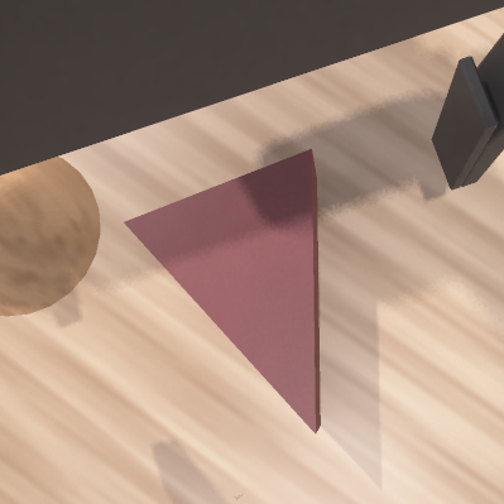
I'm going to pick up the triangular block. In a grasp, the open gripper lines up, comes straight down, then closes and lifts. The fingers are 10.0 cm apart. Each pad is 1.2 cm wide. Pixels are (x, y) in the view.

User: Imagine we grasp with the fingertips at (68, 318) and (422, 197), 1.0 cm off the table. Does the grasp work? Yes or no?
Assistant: Yes
